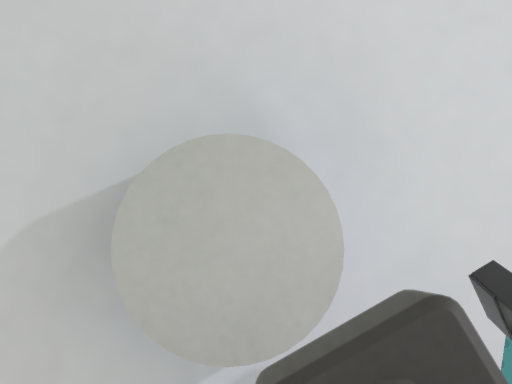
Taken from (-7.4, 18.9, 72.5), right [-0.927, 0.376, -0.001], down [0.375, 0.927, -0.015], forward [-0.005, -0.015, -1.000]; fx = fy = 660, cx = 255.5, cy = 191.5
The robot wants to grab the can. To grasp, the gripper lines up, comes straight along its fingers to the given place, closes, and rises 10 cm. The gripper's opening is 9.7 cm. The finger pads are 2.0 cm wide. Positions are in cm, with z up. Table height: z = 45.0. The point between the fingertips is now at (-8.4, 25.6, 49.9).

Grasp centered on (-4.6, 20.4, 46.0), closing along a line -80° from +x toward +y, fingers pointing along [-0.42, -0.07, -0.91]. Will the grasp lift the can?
Yes
